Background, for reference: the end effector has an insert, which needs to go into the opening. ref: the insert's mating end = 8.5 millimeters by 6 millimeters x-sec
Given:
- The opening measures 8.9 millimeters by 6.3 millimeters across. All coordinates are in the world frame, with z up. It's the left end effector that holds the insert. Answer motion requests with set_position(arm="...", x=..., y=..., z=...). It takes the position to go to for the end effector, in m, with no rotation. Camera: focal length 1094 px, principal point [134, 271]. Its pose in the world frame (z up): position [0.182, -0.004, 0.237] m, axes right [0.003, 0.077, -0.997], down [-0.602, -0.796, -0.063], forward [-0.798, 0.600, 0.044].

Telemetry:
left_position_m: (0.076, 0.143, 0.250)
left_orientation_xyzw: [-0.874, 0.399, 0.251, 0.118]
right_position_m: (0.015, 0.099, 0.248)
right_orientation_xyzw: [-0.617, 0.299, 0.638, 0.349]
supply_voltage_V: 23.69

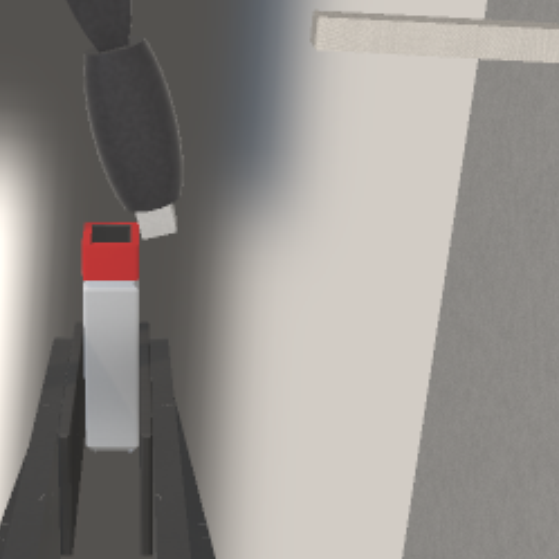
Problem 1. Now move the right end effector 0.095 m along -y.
set_position(arm="right", x=0.015, y=0.004, z=0.248)

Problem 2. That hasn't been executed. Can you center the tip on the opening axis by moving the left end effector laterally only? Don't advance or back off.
set_position(arm="left", x=0.076, y=0.142, z=0.258)
